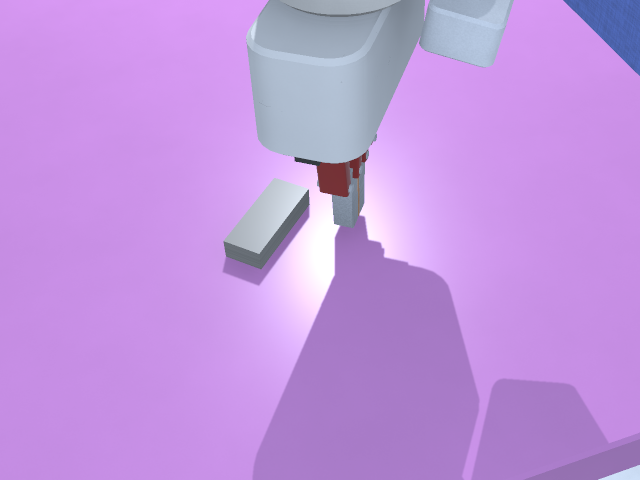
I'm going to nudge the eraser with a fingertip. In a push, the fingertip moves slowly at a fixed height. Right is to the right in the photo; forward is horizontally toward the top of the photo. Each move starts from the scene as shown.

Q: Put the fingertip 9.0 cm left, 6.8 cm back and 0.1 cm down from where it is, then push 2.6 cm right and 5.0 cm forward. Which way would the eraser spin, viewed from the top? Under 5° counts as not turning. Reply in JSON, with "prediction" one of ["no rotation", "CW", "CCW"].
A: {"prediction": "CW"}

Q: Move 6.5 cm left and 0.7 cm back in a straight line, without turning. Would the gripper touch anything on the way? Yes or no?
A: Yes

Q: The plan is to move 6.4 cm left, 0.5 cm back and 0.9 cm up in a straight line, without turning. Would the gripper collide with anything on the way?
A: Yes

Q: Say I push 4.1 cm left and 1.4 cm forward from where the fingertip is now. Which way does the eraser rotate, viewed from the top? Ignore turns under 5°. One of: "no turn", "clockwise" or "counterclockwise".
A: counterclockwise

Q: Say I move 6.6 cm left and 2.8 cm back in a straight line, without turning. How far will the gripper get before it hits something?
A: About 3.1 cm

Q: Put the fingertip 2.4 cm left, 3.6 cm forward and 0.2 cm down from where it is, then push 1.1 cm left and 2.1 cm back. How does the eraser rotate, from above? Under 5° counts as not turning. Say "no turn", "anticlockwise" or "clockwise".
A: no turn

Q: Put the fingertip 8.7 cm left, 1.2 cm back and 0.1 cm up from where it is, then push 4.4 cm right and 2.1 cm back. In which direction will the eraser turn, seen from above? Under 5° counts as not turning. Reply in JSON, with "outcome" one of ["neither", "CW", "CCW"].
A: {"outcome": "CCW"}

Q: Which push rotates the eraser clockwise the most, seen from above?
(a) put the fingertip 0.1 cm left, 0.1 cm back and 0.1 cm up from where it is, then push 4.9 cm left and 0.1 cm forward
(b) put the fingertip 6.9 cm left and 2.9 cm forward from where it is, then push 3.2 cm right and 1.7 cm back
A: (b)

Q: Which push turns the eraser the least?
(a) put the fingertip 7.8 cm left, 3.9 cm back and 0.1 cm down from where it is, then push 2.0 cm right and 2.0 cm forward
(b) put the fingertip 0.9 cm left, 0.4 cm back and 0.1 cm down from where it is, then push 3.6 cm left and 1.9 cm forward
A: (a)

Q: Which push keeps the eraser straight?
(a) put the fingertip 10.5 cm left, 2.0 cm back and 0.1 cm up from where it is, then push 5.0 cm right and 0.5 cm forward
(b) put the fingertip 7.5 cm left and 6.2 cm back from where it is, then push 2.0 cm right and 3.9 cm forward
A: (b)

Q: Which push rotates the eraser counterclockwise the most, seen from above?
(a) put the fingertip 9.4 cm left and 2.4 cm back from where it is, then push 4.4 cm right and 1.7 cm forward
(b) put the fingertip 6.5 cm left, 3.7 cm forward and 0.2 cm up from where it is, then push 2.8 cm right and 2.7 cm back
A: (a)
